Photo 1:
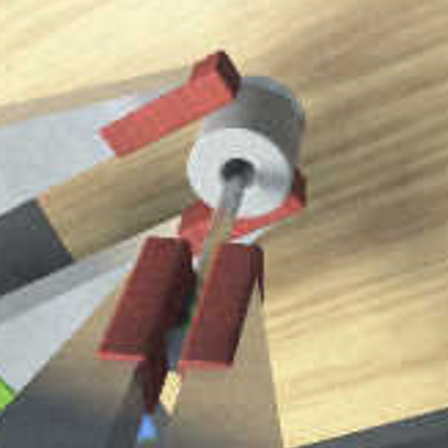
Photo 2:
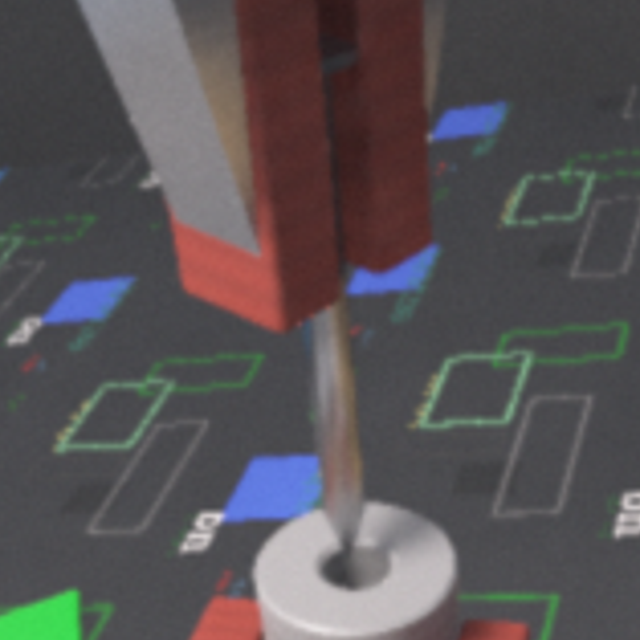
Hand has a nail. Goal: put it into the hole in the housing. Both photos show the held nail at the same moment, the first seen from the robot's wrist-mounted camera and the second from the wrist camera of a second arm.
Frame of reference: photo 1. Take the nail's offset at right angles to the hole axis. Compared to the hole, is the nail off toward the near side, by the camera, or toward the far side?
Toward the near side, 0.9 mm.
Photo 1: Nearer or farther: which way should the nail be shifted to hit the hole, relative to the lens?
Farther
